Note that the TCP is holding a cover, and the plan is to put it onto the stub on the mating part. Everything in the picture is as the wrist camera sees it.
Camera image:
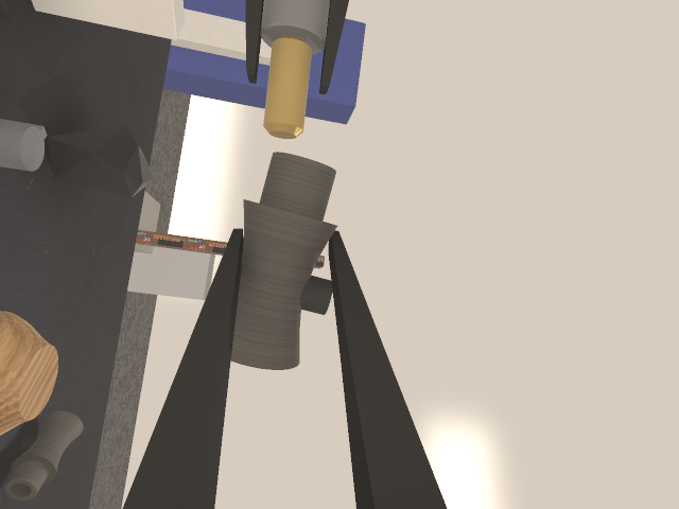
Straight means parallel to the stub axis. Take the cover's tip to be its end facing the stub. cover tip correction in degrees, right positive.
-9

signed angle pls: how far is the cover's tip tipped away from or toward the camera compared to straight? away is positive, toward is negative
-5°

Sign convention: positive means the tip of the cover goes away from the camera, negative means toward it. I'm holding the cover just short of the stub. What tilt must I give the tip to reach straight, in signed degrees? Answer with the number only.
5

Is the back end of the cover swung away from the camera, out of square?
Yes

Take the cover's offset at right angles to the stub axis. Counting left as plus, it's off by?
-8 mm

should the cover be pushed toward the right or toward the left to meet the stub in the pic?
toward the left

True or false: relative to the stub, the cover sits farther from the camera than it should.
False

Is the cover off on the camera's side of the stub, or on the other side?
the camera's side
